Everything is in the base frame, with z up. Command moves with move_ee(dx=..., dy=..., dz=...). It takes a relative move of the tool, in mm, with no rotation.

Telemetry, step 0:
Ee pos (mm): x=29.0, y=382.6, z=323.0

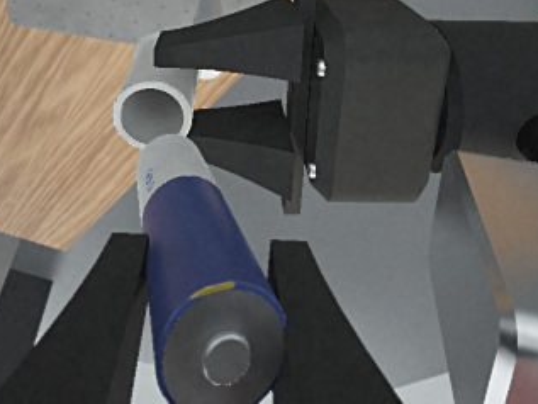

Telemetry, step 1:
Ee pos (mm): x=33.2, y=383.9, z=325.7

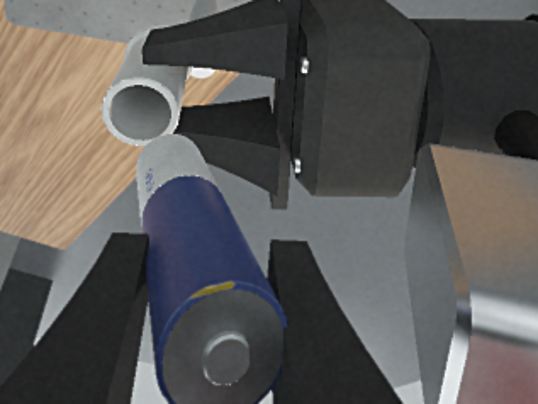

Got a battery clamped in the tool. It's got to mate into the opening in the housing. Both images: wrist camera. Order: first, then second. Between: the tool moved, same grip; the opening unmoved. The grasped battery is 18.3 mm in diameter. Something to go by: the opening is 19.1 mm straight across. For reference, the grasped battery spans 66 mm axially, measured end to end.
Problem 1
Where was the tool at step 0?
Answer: x=29.0, y=382.6, z=323.0
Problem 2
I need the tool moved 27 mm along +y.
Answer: move_ee(dx=0.0, dy=27.0, dz=0.0)
